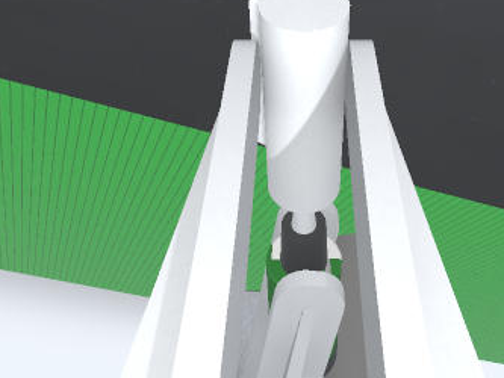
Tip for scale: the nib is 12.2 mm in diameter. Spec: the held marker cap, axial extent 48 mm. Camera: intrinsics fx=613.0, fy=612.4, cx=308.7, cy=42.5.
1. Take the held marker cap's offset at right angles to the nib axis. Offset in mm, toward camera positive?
4.0 mm
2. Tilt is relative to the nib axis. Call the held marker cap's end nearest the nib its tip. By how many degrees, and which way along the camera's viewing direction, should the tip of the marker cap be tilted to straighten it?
2° toward the camera
